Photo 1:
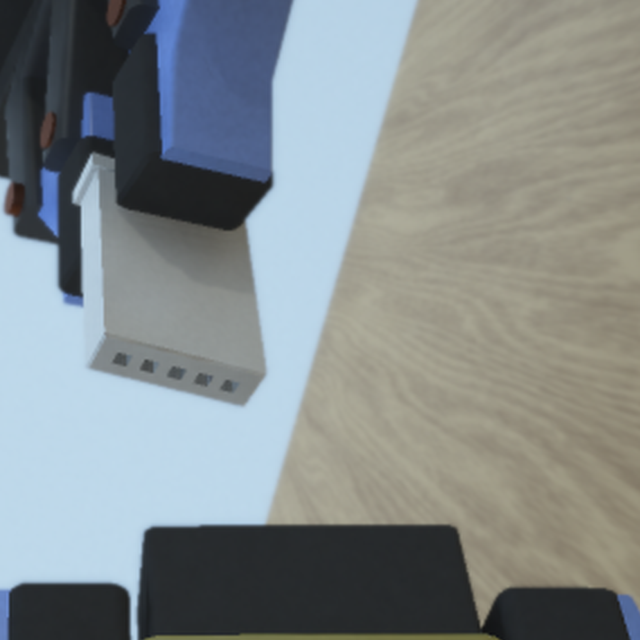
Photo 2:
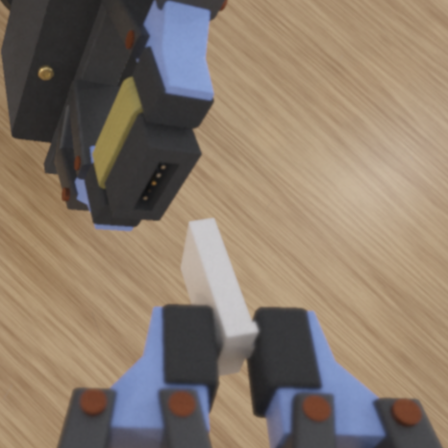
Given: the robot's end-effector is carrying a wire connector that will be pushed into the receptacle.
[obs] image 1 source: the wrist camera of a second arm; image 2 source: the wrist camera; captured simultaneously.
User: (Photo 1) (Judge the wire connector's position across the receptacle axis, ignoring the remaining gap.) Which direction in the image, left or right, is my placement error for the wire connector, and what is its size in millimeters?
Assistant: Left, 9 mm
